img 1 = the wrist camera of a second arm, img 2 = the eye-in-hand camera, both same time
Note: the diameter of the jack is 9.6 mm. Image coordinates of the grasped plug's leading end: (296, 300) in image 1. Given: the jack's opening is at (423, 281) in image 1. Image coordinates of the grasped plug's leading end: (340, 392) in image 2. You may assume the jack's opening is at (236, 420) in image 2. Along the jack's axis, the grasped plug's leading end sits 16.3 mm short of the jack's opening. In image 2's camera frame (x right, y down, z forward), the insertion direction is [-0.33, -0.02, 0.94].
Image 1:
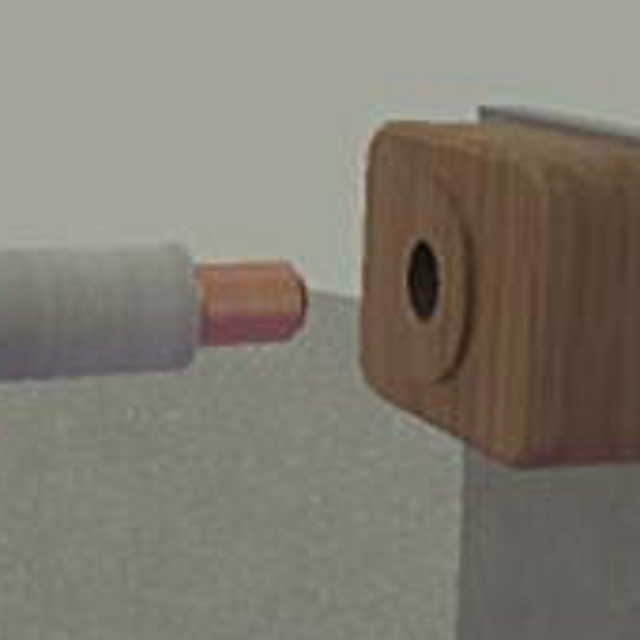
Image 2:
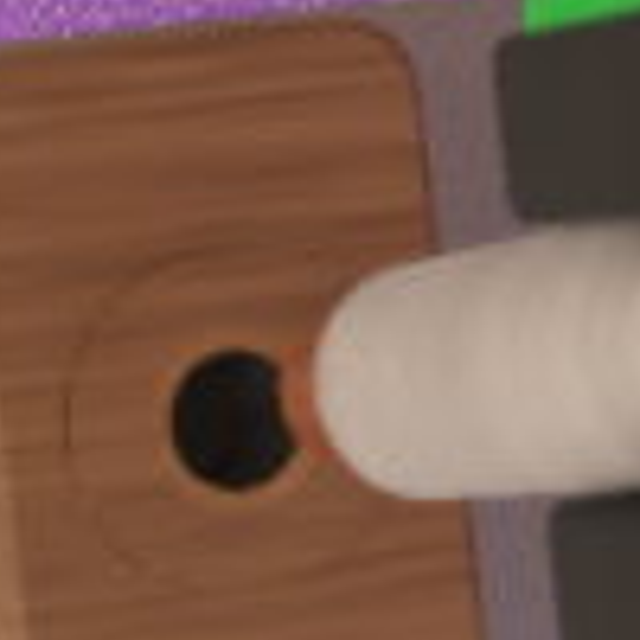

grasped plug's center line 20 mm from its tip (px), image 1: (125, 309)
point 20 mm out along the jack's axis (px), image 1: (258, 285)
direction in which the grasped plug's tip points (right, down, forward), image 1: [0.87, 0.02, 0.48]
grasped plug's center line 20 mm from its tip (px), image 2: (466, 375)
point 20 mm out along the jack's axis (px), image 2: (344, 430)
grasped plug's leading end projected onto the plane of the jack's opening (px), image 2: (253, 387)
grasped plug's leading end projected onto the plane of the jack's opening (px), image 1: (429, 296)

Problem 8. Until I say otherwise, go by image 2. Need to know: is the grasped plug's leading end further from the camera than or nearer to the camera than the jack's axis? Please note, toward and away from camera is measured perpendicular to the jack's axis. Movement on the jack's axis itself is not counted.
further

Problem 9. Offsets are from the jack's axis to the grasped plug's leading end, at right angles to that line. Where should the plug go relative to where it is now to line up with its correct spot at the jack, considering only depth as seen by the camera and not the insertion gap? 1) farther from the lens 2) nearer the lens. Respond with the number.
2
